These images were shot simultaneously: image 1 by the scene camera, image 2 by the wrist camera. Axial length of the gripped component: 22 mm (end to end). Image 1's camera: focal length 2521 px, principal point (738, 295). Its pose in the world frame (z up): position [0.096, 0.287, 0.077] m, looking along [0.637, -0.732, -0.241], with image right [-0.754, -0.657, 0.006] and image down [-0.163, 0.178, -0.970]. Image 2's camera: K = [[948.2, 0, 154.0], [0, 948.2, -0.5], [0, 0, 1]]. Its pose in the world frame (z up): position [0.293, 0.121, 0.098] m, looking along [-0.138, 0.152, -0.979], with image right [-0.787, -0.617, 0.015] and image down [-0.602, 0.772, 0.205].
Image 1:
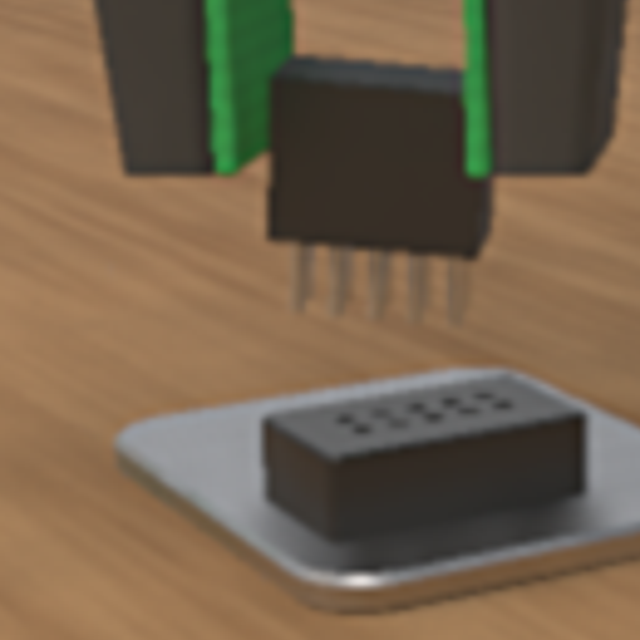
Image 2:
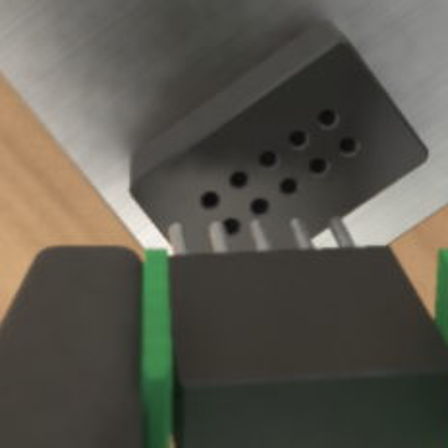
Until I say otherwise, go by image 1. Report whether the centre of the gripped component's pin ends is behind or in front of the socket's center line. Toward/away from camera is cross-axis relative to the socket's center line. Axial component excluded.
in front
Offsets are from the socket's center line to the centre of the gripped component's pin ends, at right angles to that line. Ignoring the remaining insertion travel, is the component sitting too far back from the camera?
No.
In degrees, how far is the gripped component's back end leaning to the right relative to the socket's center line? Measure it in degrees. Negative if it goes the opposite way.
3
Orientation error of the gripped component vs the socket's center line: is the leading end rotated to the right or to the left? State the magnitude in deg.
3° left
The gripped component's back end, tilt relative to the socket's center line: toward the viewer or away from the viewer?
toward
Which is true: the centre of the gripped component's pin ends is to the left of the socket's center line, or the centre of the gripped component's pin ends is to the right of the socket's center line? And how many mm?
4 mm left
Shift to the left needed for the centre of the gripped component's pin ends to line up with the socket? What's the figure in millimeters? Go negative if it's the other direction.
-4
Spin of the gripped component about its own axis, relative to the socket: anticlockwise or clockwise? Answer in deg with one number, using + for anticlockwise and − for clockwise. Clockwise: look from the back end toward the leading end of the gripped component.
-37
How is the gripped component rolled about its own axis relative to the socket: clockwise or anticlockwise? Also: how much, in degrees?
37° clockwise
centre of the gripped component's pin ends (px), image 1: (379, 311)
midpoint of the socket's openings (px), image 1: (425, 412)
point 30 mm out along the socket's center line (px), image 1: (416, 84)
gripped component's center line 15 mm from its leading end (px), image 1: (383, 149)
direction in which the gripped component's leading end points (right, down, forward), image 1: [-0.08, 0.94, 0.34]
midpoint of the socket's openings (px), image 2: (279, 173)
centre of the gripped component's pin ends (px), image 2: (255, 244)
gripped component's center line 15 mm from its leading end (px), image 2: (295, 357)
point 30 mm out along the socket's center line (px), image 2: (344, 347)
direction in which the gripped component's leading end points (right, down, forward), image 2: [-0.09, -0.30, 0.95]
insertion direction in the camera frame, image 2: [-0.02, -0.21, 0.98]
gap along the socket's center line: 10 mm
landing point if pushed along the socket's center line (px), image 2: (243, 197)
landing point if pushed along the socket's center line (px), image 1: (382, 419)
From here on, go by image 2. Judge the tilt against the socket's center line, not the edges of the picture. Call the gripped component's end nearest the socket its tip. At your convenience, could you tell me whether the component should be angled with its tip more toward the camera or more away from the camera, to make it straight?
Away
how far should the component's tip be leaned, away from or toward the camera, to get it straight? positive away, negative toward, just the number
+7°
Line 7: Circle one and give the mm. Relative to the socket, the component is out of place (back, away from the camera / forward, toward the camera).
Back, away from the camera, 1 mm
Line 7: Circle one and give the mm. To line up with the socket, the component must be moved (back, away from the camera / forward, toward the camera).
Forward, toward the camera, 1 mm
